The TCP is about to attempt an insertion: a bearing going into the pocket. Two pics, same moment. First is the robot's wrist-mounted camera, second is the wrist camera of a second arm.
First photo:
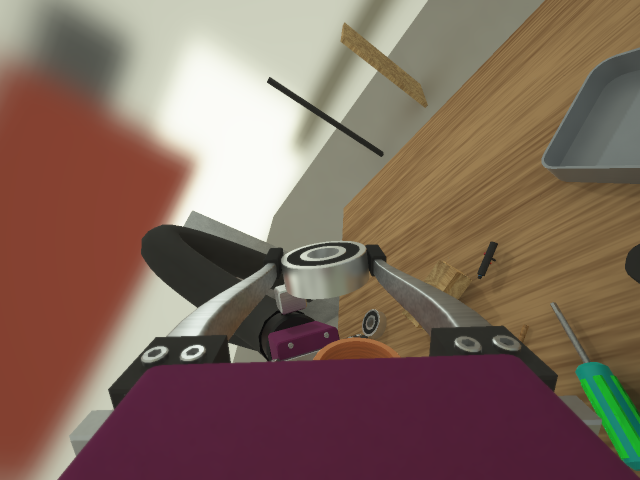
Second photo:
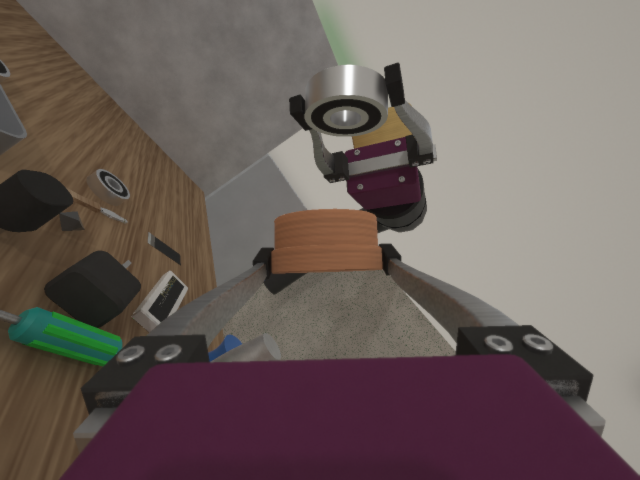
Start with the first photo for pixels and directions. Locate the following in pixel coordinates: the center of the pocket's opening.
(357, 364)

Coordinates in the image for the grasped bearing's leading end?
(327, 279)

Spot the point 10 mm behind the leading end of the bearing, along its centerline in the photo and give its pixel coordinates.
(324, 261)

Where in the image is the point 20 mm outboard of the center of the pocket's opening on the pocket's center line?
(355, 333)

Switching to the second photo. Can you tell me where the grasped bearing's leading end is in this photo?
(345, 118)

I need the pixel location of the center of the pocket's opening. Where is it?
(325, 220)

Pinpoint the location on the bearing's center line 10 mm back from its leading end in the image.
(346, 100)

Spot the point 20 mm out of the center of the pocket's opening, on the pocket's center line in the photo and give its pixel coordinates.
(323, 182)

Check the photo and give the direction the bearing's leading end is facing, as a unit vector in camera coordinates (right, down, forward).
[-0.03, 1.00, -0.07]

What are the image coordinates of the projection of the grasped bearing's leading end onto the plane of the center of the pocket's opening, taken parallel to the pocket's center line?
(350, 217)

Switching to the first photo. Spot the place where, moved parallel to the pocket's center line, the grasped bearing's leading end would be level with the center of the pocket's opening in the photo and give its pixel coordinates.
(333, 366)

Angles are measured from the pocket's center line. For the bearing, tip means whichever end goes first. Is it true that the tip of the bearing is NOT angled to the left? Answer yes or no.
yes

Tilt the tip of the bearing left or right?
Left

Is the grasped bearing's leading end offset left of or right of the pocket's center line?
left

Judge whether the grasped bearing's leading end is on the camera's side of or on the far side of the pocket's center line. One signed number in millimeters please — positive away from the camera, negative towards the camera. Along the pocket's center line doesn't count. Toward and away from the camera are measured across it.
-1

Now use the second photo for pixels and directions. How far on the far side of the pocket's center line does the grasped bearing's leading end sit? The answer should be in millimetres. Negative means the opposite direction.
-4

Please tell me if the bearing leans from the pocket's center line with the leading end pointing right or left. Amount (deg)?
3.8° left

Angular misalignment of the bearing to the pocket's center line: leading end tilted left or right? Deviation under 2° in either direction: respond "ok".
left
